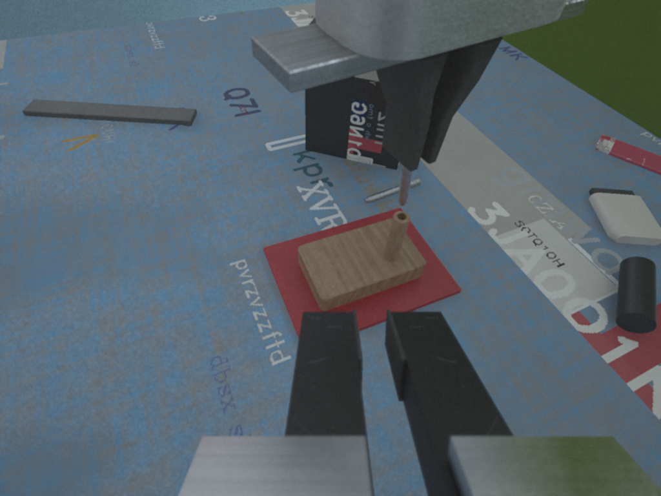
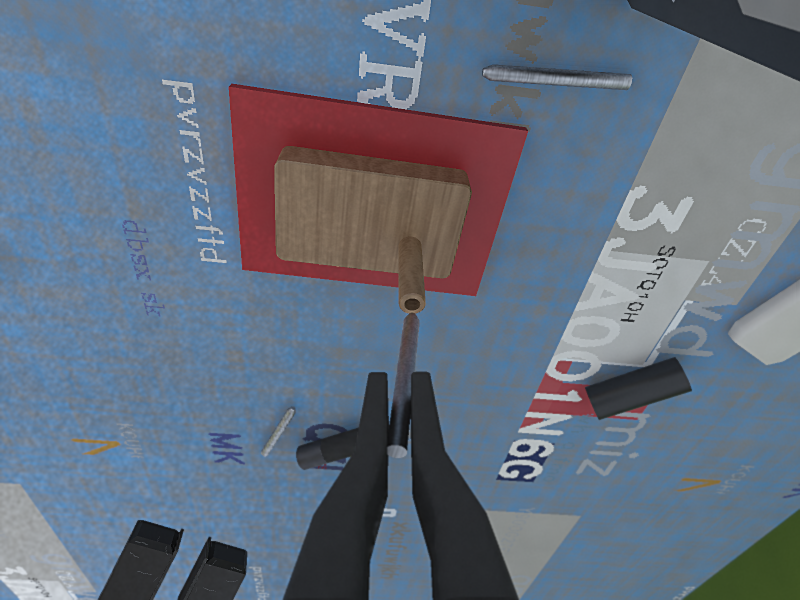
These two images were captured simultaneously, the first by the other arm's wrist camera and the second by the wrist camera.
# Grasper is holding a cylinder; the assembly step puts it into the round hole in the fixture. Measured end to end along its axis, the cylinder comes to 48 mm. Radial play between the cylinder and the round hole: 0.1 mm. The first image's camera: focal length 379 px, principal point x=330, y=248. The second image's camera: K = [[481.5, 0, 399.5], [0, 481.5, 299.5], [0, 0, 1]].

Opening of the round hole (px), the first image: x=402, y=216
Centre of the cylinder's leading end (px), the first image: x=402, y=204
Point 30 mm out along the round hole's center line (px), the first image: x=414, y=171
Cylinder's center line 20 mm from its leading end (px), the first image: x=406, y=175
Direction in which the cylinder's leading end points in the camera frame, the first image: [0.05, 0.59, 0.81]
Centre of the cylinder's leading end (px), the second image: x=412, y=315
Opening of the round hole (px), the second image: x=412, y=304
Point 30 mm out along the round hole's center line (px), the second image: x=415, y=375
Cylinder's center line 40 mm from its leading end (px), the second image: x=399, y=422
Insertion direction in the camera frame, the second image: [-0.01, -0.63, 0.77]
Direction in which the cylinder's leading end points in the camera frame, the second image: [0.10, -0.62, 0.78]
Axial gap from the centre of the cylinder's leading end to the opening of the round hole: 7 mm
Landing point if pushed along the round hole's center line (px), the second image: x=411, y=300
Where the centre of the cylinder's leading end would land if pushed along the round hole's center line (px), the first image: x=399, y=214
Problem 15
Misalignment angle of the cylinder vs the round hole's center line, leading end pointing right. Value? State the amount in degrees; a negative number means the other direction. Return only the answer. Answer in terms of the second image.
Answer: 6
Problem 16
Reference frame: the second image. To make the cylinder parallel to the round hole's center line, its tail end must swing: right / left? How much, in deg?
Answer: Right, 6°
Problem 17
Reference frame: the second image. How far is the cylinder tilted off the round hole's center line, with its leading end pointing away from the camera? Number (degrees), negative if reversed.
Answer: 1
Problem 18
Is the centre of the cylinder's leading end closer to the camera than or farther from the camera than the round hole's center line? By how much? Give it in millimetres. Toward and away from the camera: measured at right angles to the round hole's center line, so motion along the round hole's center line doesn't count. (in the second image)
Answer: Closer, 2 mm
